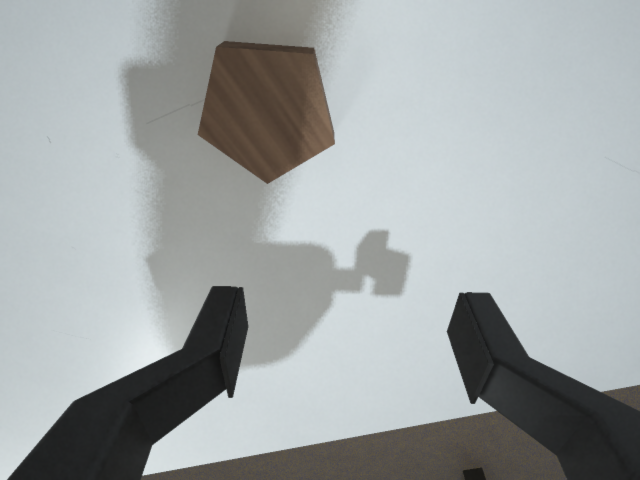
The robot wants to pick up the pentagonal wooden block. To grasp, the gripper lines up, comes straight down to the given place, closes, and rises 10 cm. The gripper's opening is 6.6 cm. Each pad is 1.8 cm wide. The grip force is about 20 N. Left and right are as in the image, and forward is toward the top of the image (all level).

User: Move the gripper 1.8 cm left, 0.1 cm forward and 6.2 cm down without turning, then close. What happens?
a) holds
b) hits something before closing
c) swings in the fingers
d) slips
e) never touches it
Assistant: e

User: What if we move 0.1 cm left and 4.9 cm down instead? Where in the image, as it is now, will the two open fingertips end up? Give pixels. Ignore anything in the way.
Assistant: (262, 223) and (418, 227)

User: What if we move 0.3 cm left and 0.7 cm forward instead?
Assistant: (234, 292) and (447, 297)

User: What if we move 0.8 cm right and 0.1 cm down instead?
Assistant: (270, 306) and (476, 311)

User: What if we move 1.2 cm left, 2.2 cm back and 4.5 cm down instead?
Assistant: (243, 268) and (389, 272)

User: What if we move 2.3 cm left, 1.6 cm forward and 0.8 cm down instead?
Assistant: (171, 252) and (382, 257)

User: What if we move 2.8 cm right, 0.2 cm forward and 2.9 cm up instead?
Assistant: (336, 386) and (597, 393)

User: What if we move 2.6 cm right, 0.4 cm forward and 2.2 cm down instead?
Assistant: (326, 255) and (508, 259)
